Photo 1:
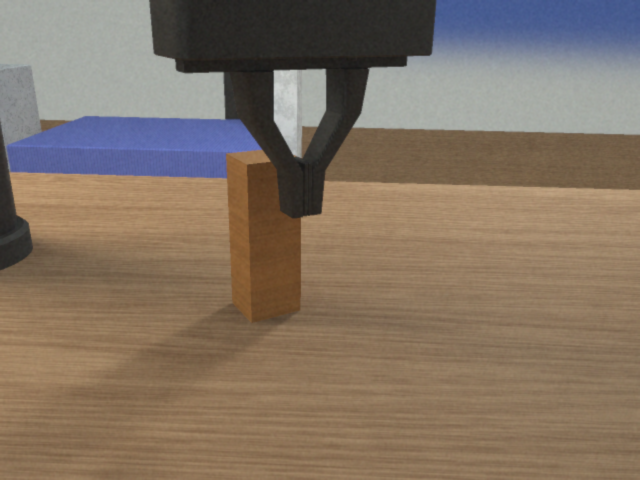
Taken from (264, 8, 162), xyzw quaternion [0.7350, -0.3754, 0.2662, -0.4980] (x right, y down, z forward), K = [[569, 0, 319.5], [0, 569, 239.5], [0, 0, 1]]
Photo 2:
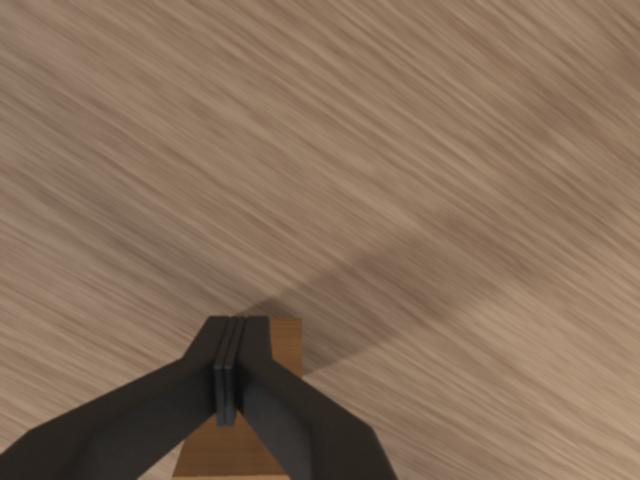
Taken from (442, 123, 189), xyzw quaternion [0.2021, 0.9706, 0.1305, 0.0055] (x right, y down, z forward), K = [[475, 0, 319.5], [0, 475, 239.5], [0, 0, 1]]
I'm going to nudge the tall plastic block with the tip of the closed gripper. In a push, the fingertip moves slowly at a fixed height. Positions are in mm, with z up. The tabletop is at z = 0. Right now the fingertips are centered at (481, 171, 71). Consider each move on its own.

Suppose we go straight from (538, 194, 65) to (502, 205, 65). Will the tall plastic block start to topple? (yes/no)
yes

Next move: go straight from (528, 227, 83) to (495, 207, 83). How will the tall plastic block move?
It starts to tip over.

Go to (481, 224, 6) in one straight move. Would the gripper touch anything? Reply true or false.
true

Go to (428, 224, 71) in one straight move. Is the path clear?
Yes.
